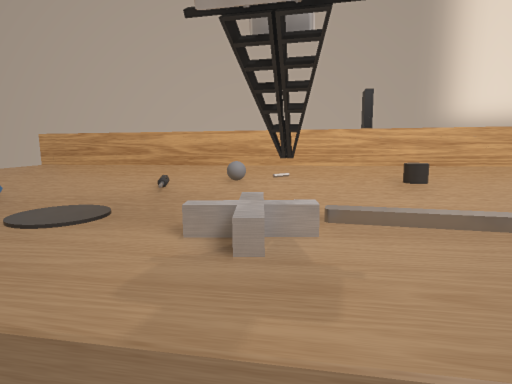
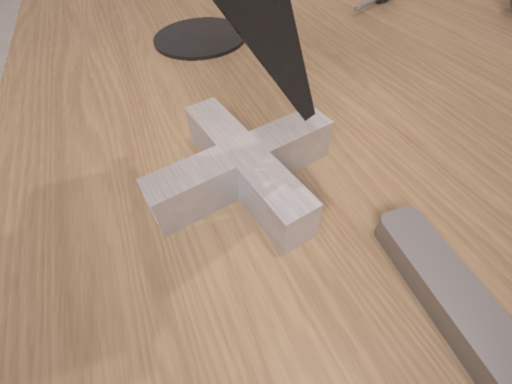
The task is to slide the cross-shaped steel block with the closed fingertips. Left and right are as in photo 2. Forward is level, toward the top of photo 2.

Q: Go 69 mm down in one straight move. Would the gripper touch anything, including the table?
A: Yes.
